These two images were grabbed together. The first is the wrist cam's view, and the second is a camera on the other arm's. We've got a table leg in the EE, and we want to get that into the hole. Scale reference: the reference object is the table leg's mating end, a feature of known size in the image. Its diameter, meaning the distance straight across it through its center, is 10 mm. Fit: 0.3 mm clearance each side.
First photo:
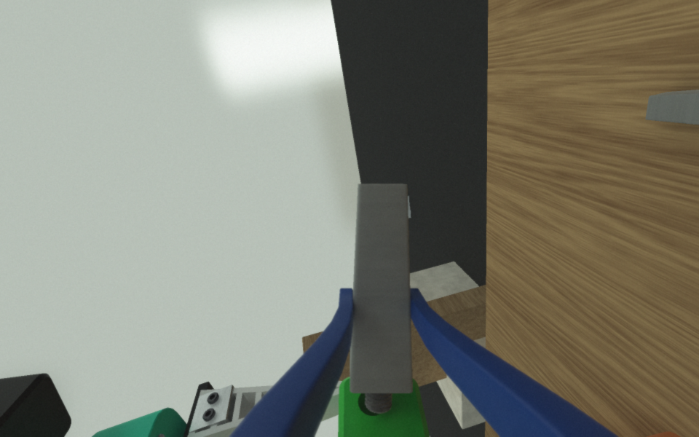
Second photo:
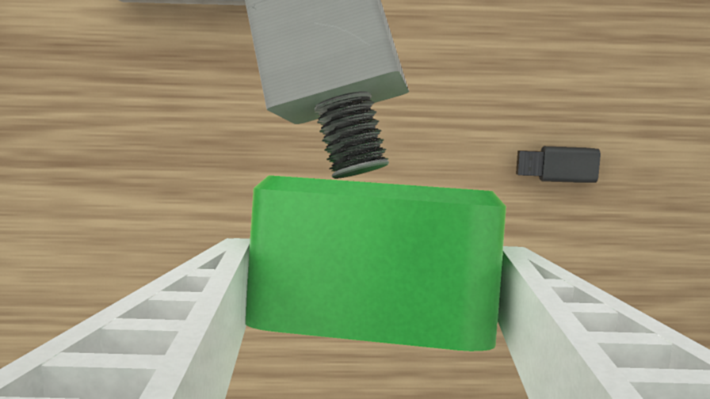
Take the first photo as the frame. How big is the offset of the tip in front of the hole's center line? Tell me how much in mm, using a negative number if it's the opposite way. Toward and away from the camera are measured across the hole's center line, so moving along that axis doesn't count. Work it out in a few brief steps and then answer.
The first photo: tip at (378, 404), hole at (372, 401)
The second photo: tip at (360, 171), hole at (344, 180)
Let g be the gap along the axis, d the offset away from the first photo's camera, and s the offset to the right in the first photo
s ≈ 2.3 mm
In the first photo it looks -0.8 mm out along the axis: 0.56 g + 0.83 d - 0.01 s = -0.8
In the second photo it looks 1.6 mm out along the axis: 1.0 g = 1.6
Solving: g = 1.6 mm, d = -2.0 mm
So: 2.0

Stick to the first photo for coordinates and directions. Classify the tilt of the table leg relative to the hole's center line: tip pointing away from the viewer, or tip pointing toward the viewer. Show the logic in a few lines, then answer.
Tip at (378, 404)
50 mm back along its center line: (380, 271)
If it were straight, that would be at (379, 296)
The difference has a component of 31.6 px away from the viewer
At about 1.94 px/mm, that's 31.6 / 1.94 = 16.3 mm
Its back end leans asin(16.3 / 50) = 19° that way, so its tip points toward the viewer
So: toward

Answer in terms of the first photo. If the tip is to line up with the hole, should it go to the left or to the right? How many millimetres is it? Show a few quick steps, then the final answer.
Tip at (378, 404), hole at (372, 401)
Gap along the axis ≈ 1.6 mm
Pushed straight in, it lands at (378, 407)
Its miss has a component of 6.3 px to the right
Scale that way ≈ 2.7 px/mm
Offset = 6.3 / 2.7 = 2.3 mm
So: left, 2.3 mm

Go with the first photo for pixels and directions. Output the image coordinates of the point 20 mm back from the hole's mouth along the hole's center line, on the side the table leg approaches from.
(372, 364)

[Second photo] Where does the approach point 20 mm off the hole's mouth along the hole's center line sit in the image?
(353, 55)

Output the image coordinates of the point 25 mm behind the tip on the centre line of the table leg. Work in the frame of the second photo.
(323, 24)

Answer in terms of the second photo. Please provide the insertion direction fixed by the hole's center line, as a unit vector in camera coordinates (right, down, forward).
[-0.07, 1.00, 0.03]

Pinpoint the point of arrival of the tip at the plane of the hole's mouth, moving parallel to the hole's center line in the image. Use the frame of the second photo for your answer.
(360, 181)

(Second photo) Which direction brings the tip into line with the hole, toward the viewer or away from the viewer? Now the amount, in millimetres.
toward, 1.8 mm

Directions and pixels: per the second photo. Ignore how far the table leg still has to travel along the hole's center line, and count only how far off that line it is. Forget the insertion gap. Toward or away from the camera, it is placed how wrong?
Too far away from the camera
